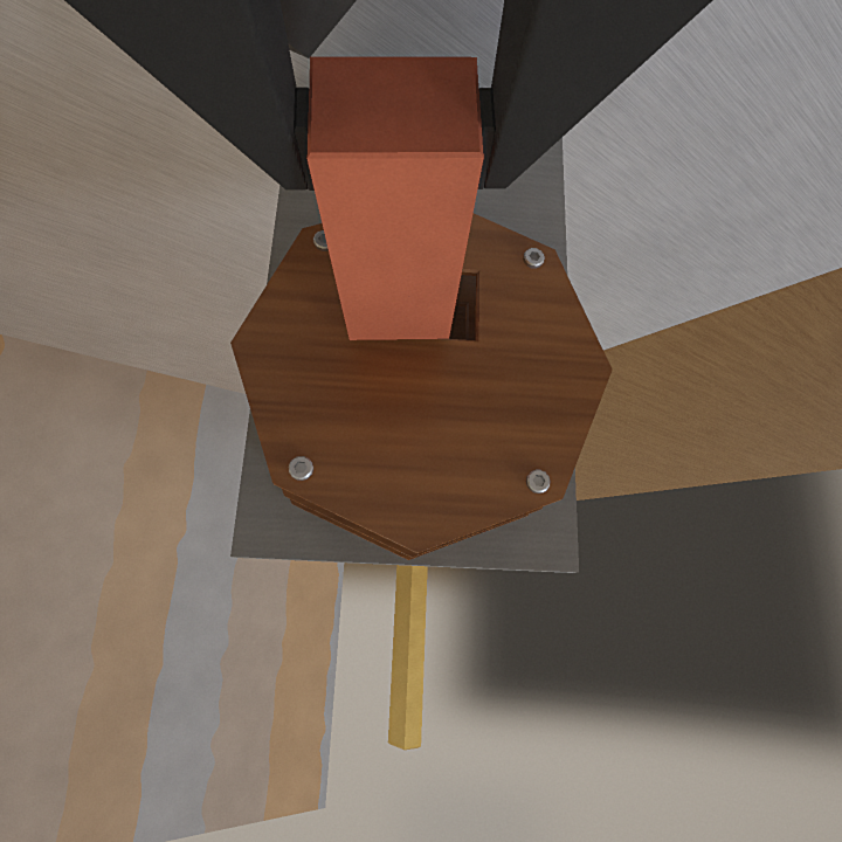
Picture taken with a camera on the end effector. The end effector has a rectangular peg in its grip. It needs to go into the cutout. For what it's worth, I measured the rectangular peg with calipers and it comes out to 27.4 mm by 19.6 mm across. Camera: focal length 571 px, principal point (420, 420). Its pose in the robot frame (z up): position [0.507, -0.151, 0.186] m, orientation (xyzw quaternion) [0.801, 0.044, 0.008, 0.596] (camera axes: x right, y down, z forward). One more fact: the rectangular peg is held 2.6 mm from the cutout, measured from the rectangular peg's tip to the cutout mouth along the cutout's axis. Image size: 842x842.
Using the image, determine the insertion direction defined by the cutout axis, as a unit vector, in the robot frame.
[0.00, -1.00, 0.00]

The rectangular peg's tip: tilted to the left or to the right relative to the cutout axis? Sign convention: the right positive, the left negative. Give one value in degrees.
3

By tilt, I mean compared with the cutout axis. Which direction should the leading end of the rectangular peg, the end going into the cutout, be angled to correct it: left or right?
left

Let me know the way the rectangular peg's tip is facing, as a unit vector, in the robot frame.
[0.05, -1.00, -0.03]

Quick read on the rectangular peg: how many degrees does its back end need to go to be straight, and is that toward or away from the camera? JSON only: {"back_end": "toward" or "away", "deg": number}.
{"back_end": "away", "deg": 2}

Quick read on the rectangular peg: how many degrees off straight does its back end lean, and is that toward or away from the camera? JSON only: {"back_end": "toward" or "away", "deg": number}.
{"back_end": "toward", "deg": 2}

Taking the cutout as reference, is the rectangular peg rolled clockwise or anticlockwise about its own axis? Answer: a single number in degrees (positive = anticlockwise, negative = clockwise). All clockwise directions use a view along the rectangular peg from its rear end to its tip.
4

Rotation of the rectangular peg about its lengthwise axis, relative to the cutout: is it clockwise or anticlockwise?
Anticlockwise

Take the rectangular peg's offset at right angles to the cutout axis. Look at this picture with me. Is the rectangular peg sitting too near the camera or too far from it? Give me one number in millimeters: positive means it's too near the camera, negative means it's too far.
+4.8 mm
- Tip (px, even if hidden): (398, 307)
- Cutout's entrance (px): (426, 301)
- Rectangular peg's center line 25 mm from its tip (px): (397, 261)
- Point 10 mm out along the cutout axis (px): (429, 283)
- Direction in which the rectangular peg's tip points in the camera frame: [-0.03, 0.26, 0.97]
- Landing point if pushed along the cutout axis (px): (398, 312)
